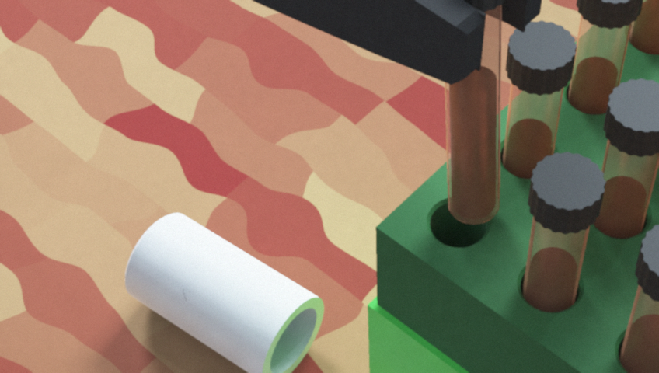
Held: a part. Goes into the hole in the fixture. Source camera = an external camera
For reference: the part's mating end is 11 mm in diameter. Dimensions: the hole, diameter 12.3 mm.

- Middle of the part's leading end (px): (473, 208)
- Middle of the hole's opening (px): (458, 222)
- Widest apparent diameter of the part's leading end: 46 px
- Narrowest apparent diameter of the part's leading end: 32 px
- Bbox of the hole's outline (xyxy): [429, 199, 487, 245]
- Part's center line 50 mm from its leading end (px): (472, 19)
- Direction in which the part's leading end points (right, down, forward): [0.08, 0.73, 0.68]
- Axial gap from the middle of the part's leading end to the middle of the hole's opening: 2.8 mm
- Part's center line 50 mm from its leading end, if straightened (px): (486, 47)
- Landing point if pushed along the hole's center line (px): (473, 215)

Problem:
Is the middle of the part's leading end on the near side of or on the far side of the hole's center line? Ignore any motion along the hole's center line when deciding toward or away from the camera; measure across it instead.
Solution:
Far side

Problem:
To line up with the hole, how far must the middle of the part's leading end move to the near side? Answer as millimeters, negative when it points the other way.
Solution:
2.0

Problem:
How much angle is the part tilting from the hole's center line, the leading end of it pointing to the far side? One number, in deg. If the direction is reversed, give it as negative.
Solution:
-9

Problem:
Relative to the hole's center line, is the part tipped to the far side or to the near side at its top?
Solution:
Far side

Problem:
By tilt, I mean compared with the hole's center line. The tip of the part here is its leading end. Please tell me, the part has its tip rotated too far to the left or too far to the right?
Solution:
Too far to the right.

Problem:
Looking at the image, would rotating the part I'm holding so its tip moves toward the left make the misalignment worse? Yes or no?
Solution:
No
